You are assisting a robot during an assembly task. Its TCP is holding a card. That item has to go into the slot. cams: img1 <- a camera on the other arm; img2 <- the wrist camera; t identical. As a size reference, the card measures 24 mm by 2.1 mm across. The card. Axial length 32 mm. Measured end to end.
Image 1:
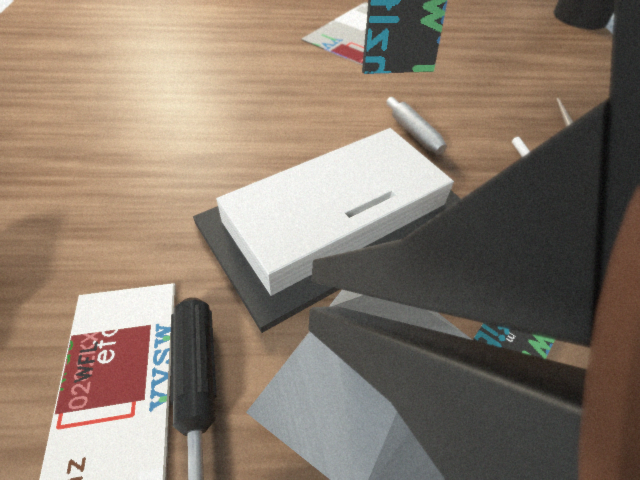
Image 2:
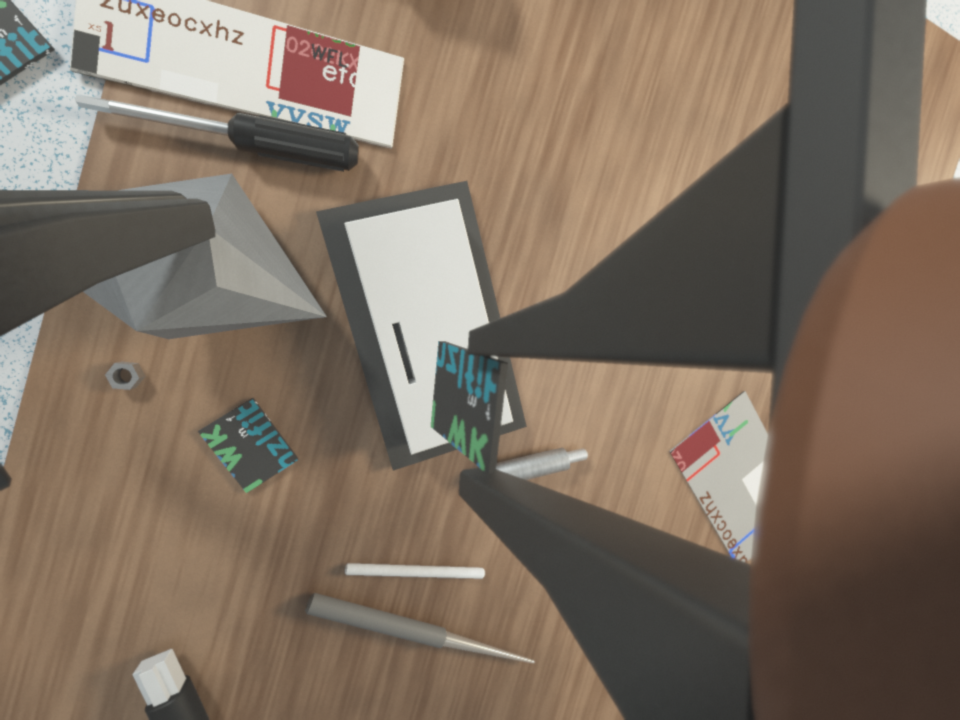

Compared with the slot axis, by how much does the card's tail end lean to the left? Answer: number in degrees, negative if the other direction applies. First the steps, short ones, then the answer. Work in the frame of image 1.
Leading end at (398, 72)
10 mm back along its center line: (403, 37)
If it were straight, that would be at (404, 40)
The difference has a component of 2.2 px to the left
At about 3.34 px/mm, that's 2.2 / 3.34 = 0.7 mm
Its tail end leans asin(0.7 / 10) = 4° that way, so its leading end points to the right
=> 4
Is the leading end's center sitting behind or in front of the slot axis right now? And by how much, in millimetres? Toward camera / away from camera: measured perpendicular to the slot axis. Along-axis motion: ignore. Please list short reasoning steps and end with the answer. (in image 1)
Leading end at (398, 72), slot at (371, 203)
Gap along the axis ≈ 54.6 mm
Pushed straight in, it lands at (373, 193)
Its miss has a component of 10.7 px away from the viewer
Scale that way ≈ 1.7 px/mm
Offset = 10.7 / 1.7 = 6.3 mm
=> behind, 6.3 mm
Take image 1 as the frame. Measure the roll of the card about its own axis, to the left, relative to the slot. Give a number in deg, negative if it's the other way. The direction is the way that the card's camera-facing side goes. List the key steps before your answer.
Across its leading end, its midline runs from (362, 73) to (432, 71)
Matched to the slot, that would run from (369, 76) to (425, 68)
So it's rolled about 19° to the left
=> 19
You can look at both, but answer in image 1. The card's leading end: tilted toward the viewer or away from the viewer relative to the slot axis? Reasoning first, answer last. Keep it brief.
If it were straight, the card would be seen about 62° from end-on
It's seen about 77° from end-on
Its tail end leans 77 - 62 = 15° away from the viewer, so its leading end points toward the viewer
=> toward
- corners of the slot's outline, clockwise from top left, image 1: (344, 212), (391, 190), (396, 194), (349, 217)
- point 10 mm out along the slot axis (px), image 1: (374, 186)
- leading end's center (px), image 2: (437, 384)
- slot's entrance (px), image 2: (404, 353)
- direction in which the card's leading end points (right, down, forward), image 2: [-0.47, -0.17, 0.87]
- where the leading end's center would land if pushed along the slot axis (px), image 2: (417, 361)
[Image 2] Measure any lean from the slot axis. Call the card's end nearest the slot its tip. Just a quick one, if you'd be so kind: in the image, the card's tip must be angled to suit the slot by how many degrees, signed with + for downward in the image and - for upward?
+5°
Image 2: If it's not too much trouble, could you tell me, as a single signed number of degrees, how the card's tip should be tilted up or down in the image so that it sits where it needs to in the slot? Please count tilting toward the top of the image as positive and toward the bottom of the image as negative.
-5°
